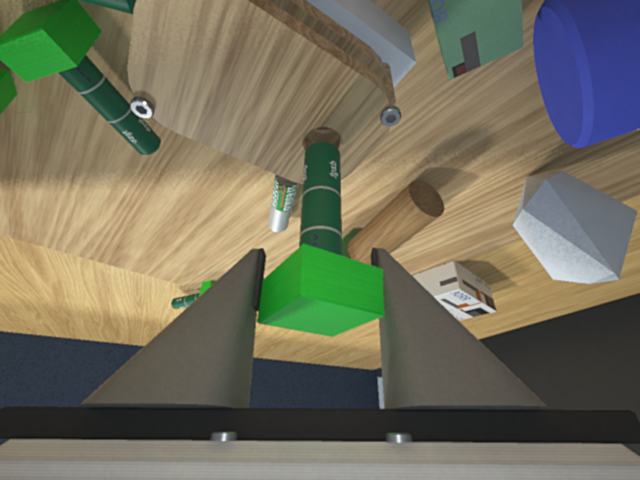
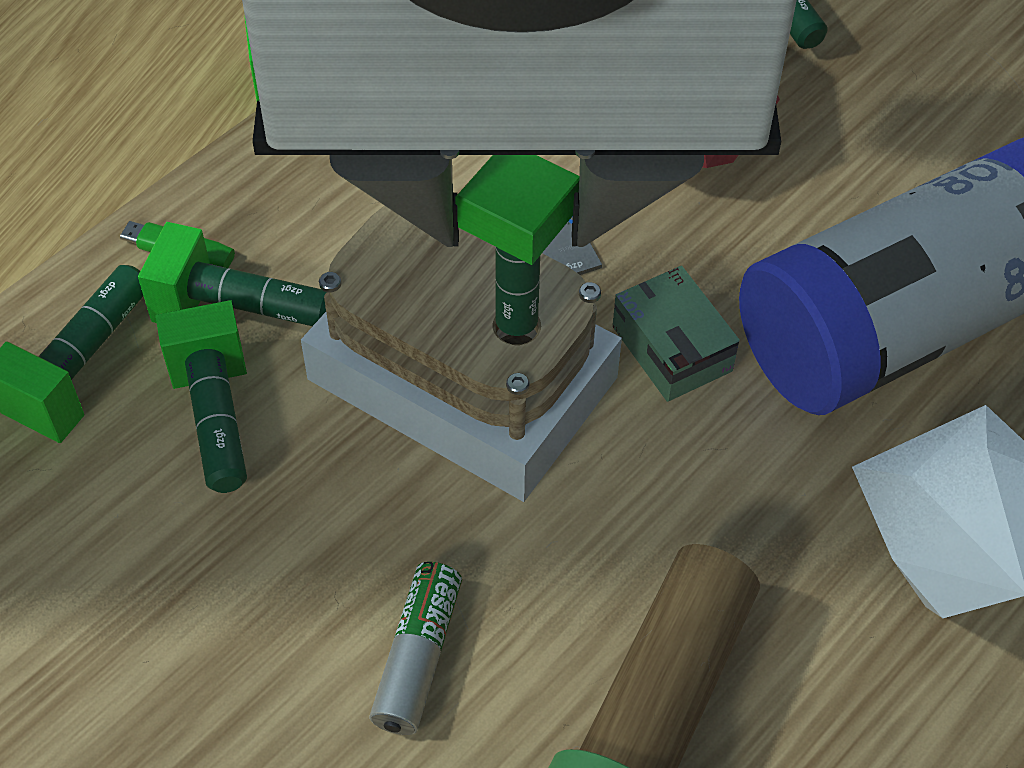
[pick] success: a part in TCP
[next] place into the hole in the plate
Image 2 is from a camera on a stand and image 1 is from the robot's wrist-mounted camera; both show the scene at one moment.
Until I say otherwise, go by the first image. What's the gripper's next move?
Move the part 1.1 mm closer to the camera. Then push it straight in.

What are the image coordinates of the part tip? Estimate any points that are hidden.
(322, 152)

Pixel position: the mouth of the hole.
(322, 143)

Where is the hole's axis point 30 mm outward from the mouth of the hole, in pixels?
(321, 210)

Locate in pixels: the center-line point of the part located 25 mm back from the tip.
(321, 207)

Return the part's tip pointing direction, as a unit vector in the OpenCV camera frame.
[0.01, -0.85, 0.52]

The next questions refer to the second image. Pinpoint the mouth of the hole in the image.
(516, 325)

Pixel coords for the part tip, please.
(516, 322)

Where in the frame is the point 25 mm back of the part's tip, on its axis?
(517, 270)

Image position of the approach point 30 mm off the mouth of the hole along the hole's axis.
(517, 263)

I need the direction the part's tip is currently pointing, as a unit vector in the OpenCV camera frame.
[-0.01, 0.56, 0.83]

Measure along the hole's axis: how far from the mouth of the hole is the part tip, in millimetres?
3.2 mm

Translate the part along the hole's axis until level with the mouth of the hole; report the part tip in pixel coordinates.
(516, 328)

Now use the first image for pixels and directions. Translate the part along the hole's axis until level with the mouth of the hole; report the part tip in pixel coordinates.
(322, 146)
